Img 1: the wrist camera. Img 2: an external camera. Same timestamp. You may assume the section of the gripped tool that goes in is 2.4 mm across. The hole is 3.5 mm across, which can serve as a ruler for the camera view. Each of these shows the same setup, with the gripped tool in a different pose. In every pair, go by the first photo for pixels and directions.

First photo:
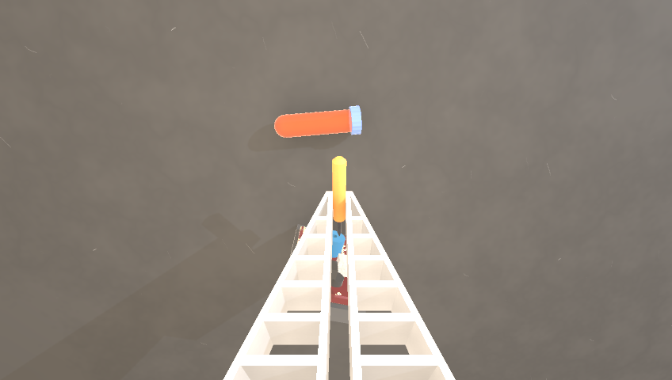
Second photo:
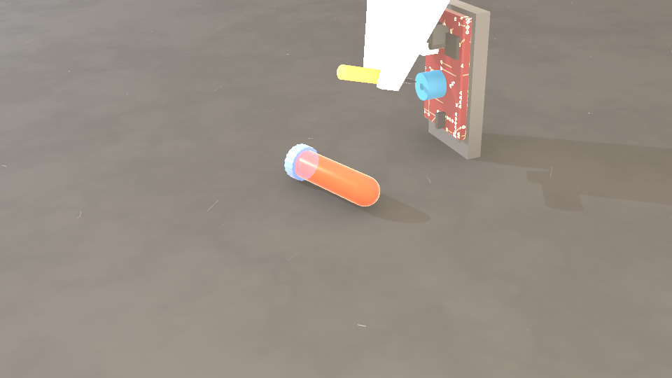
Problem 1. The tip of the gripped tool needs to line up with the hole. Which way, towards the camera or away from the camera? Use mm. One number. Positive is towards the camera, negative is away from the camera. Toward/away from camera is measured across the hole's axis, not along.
-1.5
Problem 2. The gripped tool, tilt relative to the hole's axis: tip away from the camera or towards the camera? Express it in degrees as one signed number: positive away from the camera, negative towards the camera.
+23
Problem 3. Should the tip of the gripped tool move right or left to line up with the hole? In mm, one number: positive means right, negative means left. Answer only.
-2.8
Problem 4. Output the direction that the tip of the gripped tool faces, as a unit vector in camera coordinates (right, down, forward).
[0.00, 0.81, 0.59]

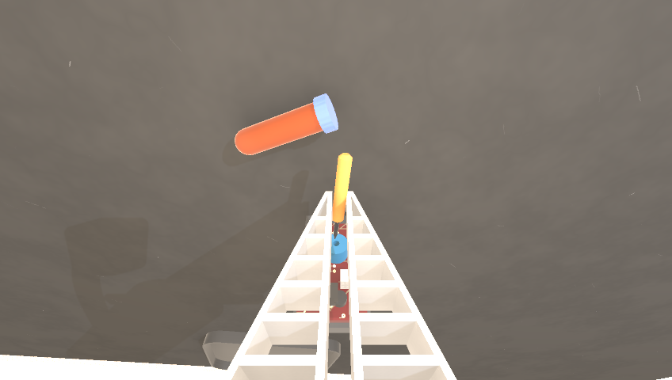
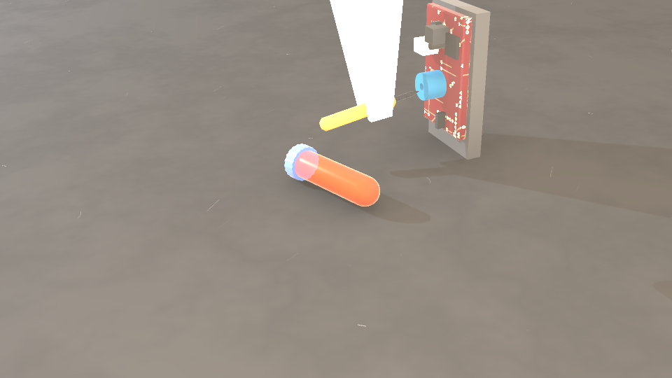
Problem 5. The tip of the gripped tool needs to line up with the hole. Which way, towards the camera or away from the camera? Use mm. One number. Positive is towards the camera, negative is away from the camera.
+1.7
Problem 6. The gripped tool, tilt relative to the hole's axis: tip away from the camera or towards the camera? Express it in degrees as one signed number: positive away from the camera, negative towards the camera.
-12
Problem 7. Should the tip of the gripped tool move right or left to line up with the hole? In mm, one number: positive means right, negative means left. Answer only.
+0.7
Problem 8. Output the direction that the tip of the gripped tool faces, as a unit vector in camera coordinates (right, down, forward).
[-0.11, 0.87, 0.49]

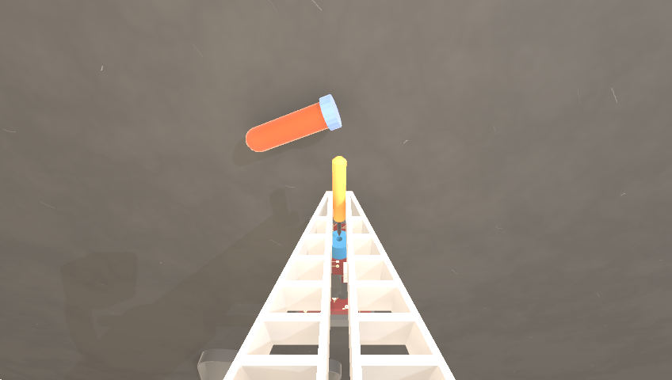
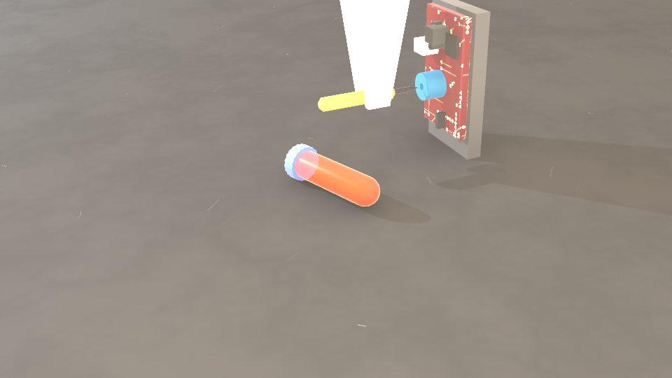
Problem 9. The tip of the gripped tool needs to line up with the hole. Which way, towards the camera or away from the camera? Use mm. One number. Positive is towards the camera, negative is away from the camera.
0.0
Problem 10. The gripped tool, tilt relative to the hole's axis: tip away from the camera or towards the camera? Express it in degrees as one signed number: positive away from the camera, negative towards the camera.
0
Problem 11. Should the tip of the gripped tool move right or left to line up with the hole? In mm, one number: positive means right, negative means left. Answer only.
0.0
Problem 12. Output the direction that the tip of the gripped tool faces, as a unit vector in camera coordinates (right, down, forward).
[0.00, 0.81, 0.59]

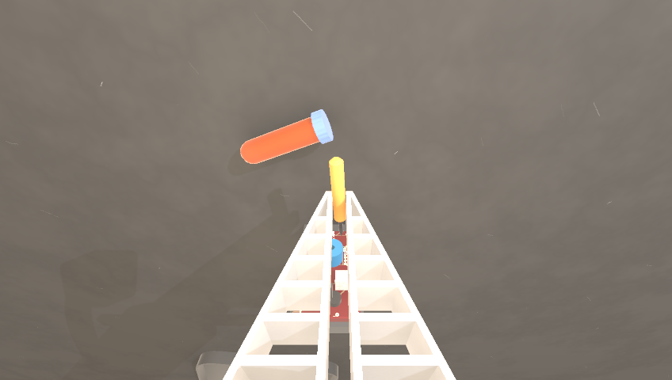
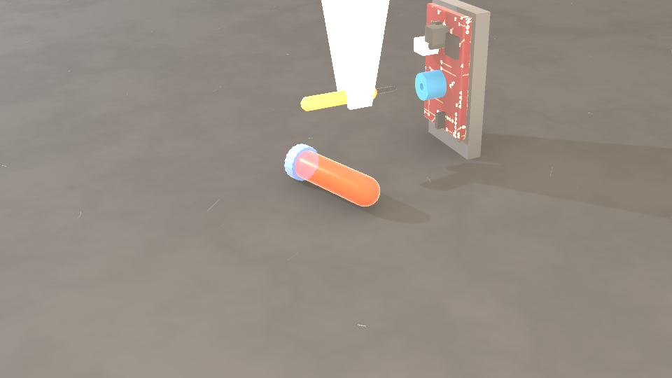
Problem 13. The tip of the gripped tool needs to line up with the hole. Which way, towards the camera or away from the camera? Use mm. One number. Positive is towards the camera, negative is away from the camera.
+0.4
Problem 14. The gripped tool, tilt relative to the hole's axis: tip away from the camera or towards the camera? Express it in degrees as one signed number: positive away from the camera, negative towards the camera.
+1
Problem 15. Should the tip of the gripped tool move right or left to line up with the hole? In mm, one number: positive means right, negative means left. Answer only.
-5.7
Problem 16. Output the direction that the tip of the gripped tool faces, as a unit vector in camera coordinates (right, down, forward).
[0.05, 0.79, 0.60]

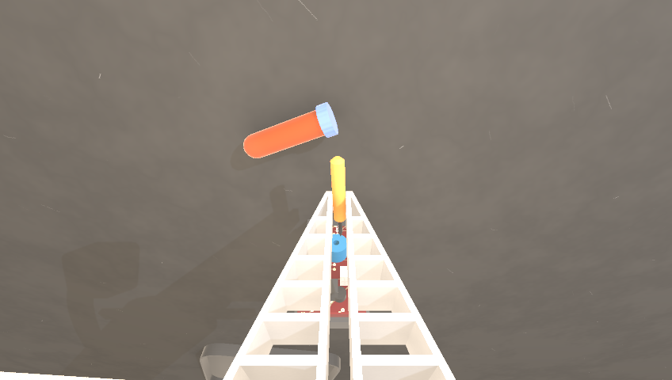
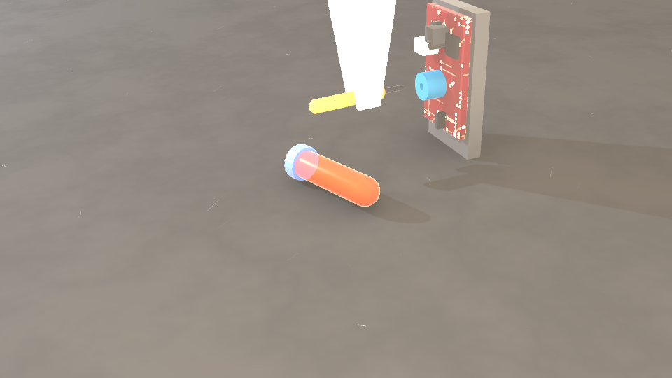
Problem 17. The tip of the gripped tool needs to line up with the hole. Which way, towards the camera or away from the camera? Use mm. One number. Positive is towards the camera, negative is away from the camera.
-0.6
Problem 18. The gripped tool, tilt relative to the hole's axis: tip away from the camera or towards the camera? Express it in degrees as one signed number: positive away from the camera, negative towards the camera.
-2
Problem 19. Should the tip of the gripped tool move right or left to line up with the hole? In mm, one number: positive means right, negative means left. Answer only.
-2.5
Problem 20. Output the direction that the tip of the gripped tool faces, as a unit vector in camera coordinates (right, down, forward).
[0.03, 0.81, 0.59]
